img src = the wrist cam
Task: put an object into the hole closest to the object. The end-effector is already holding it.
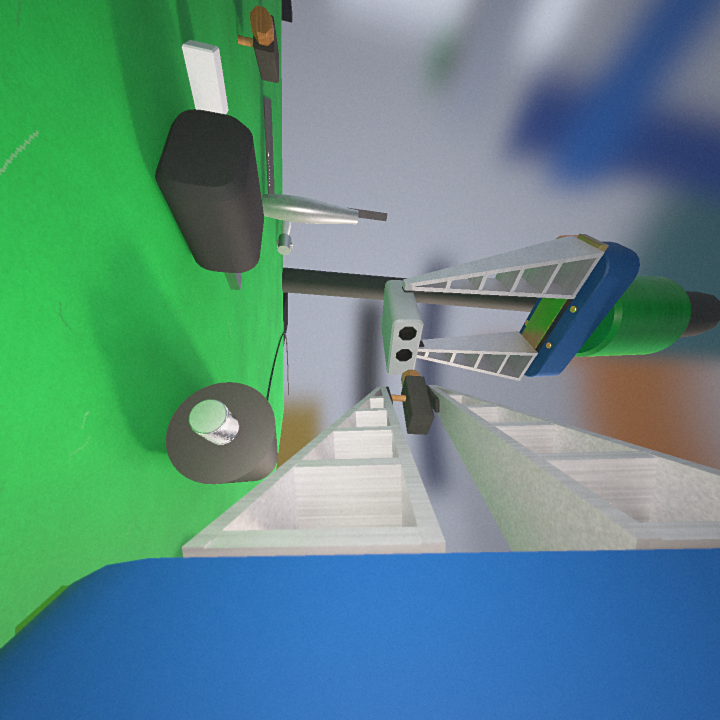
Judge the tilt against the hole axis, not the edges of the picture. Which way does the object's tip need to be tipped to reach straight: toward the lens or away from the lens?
Toward the lens, by 3°.

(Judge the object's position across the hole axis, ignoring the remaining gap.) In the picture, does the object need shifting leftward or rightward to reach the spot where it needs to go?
It needs shifting leftward.

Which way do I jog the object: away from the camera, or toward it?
away
